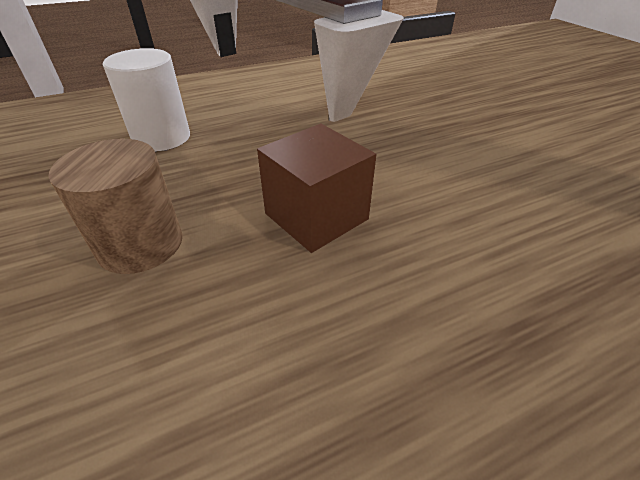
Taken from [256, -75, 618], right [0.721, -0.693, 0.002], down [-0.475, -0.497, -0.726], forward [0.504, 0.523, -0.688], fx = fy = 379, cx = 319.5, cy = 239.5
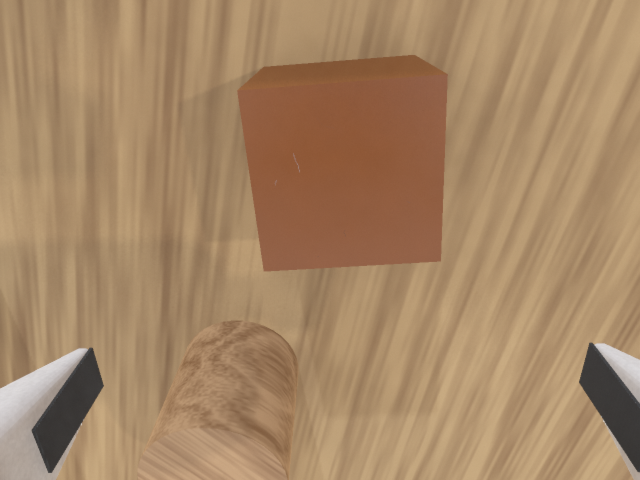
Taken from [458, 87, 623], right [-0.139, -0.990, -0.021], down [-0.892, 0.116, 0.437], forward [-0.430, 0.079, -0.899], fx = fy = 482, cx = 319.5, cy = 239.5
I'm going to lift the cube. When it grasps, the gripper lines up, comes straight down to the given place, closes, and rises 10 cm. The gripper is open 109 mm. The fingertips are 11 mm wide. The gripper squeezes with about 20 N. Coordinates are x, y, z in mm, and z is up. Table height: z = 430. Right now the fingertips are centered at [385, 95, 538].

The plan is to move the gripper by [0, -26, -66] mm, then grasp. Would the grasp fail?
No
